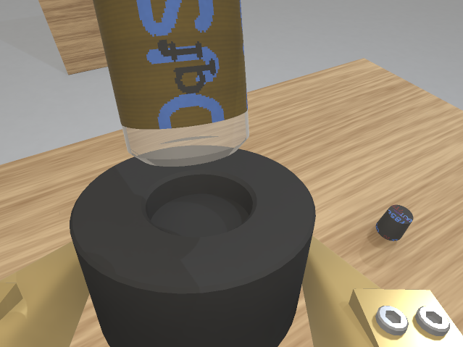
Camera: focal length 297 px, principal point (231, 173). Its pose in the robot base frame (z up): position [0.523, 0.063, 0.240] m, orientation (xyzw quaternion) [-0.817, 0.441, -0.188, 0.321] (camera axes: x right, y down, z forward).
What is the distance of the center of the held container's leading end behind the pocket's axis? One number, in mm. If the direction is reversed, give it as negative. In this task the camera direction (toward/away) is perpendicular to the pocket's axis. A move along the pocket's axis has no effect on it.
-16.5
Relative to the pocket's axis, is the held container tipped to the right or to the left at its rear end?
Left
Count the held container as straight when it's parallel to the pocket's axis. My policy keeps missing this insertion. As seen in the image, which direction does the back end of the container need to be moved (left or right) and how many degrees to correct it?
Right, 5 degrees
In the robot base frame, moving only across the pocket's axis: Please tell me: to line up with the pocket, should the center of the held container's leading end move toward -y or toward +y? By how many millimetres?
8.8 mm +y
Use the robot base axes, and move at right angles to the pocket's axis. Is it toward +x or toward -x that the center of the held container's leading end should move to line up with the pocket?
+x
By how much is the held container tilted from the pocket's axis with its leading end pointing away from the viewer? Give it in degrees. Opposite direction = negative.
-9
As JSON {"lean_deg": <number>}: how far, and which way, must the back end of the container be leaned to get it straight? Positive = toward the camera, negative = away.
{"lean_deg": 9}
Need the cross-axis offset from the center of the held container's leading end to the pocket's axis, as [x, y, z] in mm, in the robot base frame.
[13.2, 8.8, -4.6]
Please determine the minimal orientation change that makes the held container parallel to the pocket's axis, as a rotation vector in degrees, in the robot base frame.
[10, -4, -2]
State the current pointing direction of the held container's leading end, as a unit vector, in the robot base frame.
[-0.29, -0.32, -0.90]
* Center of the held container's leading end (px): (190, 149)
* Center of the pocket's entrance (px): (199, 197)
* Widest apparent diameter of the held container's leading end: 99 px
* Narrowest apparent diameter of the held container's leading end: 28 px
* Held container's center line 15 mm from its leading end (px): (179, 67)
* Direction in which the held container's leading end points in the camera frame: [0.09, 0.93, 0.37]
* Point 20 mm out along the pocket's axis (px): (197, 131)
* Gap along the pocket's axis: 23.1 mm
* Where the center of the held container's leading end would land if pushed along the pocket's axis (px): (195, 238)
